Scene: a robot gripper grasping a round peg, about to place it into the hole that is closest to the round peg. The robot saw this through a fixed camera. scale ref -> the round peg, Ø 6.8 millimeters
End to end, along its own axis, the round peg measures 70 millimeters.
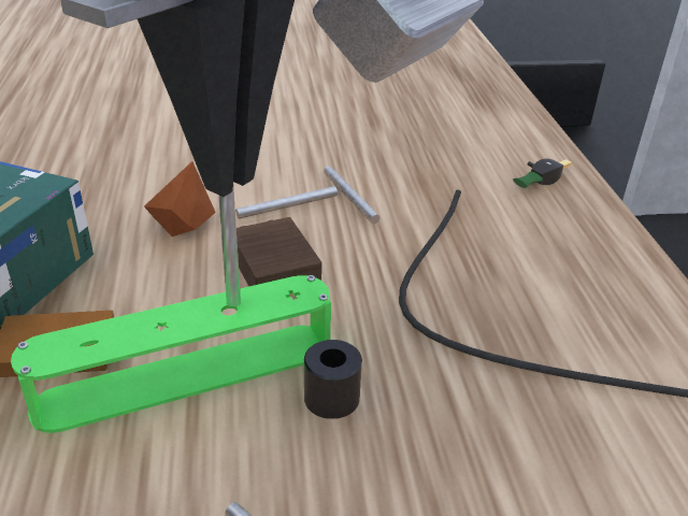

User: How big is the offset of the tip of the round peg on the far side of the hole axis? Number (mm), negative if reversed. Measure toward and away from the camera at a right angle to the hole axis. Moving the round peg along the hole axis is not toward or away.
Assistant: +3
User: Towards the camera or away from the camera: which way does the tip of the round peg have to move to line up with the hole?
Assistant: towards
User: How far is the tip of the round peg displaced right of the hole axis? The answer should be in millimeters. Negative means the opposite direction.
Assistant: +2
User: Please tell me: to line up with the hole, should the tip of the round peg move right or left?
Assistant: left
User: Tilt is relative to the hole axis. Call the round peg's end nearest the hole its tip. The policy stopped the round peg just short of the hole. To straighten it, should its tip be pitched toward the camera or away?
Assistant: Its tip should be pitched away from the camera.
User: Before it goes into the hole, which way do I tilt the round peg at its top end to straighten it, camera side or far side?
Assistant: Camera side
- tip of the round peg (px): [233, 302]
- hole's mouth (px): [229, 310]
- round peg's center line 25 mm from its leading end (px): [230, 256]
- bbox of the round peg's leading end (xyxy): [226, 299, 240, 306]
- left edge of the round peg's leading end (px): [226, 303]
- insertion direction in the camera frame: [-0.03, 0.81, 0.58]
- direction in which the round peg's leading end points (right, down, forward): [-0.01, 0.88, 0.48]
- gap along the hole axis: 2 mm
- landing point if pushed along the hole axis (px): [233, 305]
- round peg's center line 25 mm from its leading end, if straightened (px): [230, 260]
